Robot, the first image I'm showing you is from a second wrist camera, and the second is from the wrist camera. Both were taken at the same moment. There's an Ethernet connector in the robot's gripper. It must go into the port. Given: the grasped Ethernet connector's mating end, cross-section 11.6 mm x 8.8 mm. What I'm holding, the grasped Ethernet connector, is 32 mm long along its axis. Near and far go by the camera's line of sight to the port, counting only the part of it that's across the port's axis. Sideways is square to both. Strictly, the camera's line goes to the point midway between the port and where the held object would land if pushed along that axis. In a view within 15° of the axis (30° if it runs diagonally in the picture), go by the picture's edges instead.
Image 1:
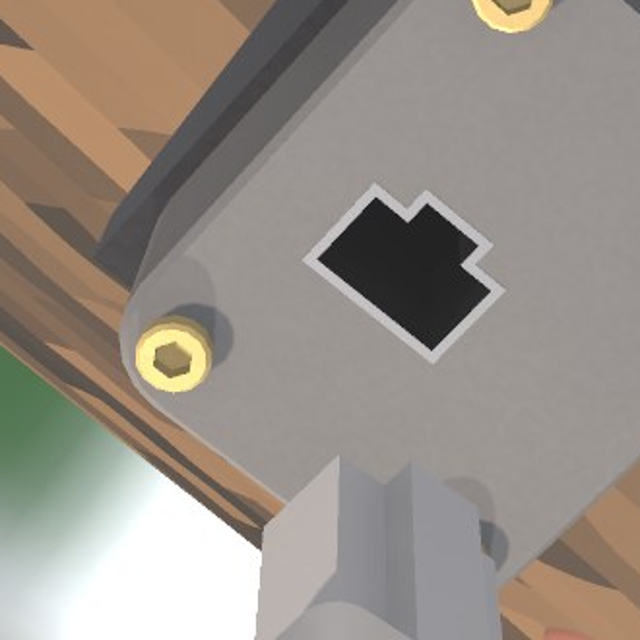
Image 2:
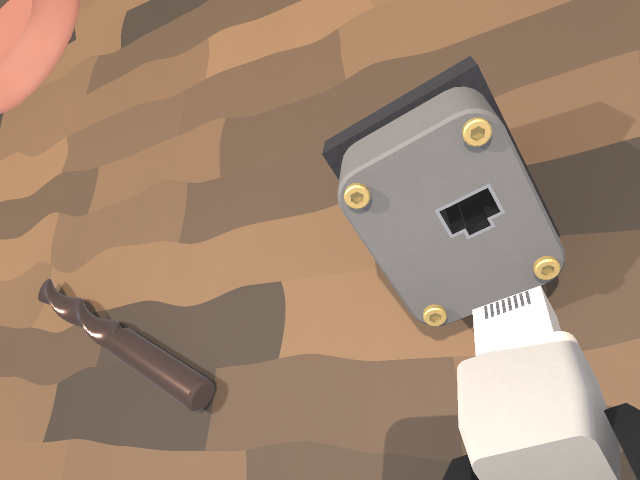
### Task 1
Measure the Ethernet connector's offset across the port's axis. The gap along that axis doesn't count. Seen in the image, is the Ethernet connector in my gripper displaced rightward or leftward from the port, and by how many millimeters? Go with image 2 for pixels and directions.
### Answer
Rightward, 1 mm
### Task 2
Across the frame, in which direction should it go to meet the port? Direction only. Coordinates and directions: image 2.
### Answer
left
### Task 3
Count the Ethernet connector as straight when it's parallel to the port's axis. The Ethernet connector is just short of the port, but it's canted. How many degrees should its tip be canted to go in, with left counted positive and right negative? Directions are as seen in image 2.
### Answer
+5.9°
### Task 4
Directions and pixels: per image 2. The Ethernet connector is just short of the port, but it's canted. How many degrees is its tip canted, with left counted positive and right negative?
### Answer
-5.9°
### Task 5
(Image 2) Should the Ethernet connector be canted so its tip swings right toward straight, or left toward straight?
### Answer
Left
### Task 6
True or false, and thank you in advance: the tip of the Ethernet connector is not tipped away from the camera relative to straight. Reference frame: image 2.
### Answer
False
